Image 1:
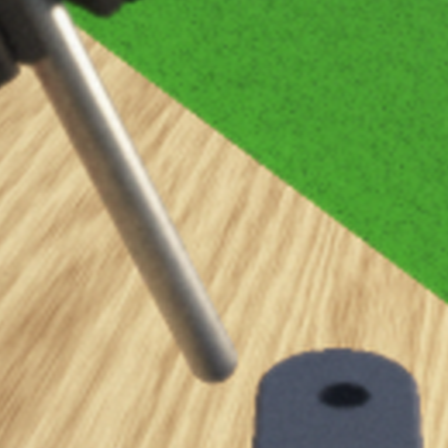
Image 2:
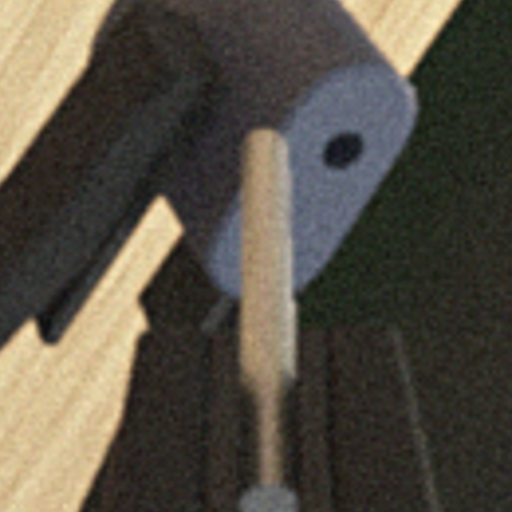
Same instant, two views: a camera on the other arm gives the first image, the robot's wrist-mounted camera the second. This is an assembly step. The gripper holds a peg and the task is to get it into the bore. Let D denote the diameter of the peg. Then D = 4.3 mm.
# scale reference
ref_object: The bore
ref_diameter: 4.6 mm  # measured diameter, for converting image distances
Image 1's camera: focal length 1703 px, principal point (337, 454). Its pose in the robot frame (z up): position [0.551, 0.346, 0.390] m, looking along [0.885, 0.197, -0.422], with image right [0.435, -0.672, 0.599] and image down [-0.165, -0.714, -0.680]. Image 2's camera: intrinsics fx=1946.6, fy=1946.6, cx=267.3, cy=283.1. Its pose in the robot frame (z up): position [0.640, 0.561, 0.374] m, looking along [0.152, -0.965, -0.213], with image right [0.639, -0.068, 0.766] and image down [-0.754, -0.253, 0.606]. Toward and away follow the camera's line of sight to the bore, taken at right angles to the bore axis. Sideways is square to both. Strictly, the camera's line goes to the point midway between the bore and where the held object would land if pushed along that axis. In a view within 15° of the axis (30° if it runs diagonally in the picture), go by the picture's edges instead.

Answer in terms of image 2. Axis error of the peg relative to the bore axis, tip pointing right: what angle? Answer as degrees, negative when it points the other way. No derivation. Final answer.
17
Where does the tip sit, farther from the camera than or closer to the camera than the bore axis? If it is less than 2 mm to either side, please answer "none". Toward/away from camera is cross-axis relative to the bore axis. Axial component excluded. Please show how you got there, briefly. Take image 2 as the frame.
Image 2: tip at (264, 139), bore at (343, 150)
Image 1: tip at (222, 377), bore at (343, 395)
Let g be the gap along the axis, d the offset away from image 2's camera, and s the offset to the right in image 2
s ≈ -5.6 mm
In image 2 it looks -5.2 mm out along the axis: 0.68 g + 0.73 d + 0.02 s = -5.2
In image 1 it looks 1.5 mm out along the axis: 0.87 g - 0.24 d + 0.43 s = 1.5
Solving: g = 2.0 mm, d = -8.9 mm
Answer: closer
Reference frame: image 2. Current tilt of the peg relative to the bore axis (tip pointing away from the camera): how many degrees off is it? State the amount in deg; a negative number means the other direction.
13
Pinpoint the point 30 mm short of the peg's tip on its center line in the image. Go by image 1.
(71, 83)
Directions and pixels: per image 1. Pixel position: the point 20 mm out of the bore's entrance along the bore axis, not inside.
(344, 181)
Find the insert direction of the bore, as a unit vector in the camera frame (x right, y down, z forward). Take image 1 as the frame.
[0.00, 0.85, 0.52]
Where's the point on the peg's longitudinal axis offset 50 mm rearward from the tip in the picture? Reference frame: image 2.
(269, 505)
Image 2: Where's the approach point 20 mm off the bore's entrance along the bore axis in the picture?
(431, 271)
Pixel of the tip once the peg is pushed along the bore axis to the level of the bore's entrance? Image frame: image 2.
(256, 127)
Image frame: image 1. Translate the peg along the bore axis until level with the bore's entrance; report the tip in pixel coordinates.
(223, 398)
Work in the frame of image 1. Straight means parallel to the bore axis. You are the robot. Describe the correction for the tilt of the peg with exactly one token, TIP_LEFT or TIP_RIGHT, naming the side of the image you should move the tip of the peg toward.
TIP_LEFT
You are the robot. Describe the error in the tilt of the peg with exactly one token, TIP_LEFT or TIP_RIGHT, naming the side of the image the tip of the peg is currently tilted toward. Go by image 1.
TIP_RIGHT
